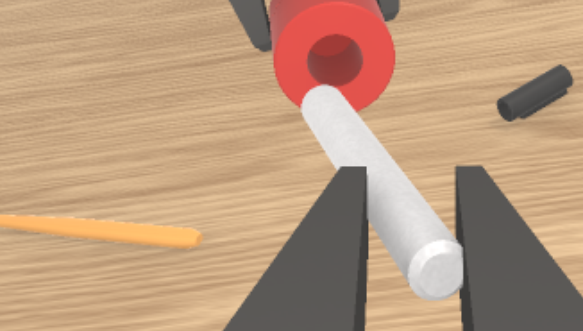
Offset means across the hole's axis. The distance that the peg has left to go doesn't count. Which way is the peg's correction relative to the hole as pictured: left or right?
Right

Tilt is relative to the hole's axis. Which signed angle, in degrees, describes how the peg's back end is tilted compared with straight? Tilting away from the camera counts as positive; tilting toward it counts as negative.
-2.4°

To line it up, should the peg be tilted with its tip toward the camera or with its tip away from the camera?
Tilt it 2.4° with its tip toward the camera.

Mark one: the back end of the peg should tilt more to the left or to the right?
left

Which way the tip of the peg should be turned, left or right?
It should be turned to the right.

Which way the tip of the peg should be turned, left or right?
It should be turned to the right.

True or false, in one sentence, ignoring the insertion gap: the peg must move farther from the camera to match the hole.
False, it must not move farther from the camera.
